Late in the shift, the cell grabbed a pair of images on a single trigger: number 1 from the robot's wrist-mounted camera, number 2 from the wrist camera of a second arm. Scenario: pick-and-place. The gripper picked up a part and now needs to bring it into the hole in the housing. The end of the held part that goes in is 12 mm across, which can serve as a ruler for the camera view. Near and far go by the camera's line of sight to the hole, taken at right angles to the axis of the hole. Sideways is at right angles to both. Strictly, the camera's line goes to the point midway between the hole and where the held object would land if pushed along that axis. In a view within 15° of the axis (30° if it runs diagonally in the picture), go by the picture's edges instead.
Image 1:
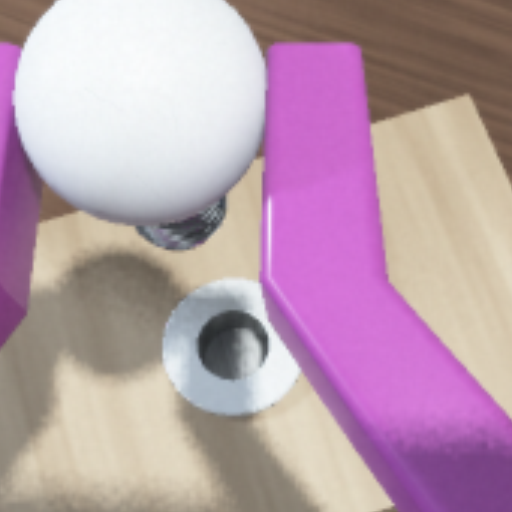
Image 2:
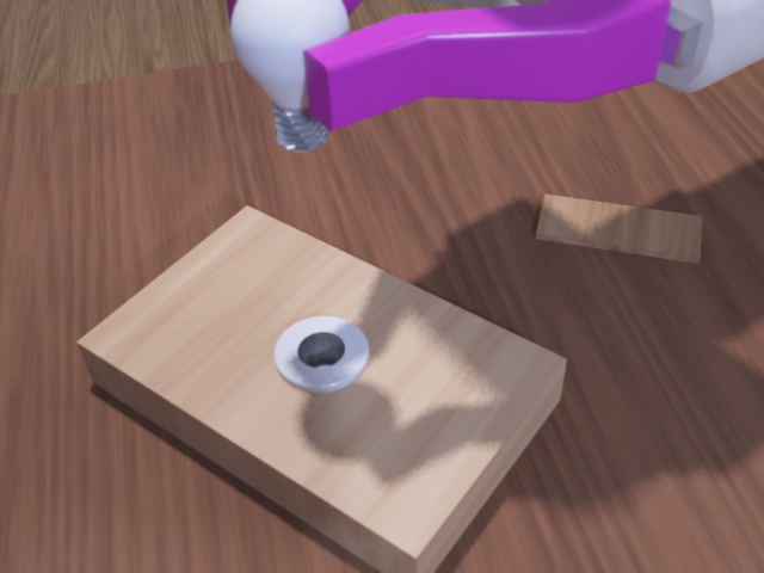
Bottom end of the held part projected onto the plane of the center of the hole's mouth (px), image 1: x=232, y=355
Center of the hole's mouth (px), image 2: x=321, y=349
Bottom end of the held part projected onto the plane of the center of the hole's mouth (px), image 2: x=327, y=346
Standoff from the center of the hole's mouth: 71.1 mm
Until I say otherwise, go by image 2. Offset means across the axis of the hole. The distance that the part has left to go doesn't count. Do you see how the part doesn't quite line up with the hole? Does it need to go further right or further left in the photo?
It needs to go further left.
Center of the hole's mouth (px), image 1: x=233, y=345
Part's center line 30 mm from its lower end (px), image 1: x=135, y=79
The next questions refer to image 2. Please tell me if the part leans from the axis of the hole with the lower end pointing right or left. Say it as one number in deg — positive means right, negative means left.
0
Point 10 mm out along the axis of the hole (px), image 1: x=228, y=330
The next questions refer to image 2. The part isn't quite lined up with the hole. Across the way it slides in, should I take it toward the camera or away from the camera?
toward
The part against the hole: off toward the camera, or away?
away
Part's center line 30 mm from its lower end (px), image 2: x=289, y=16
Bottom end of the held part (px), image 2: x=302, y=138
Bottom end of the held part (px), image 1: x=179, y=206
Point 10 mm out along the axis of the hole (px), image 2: x=318, y=325
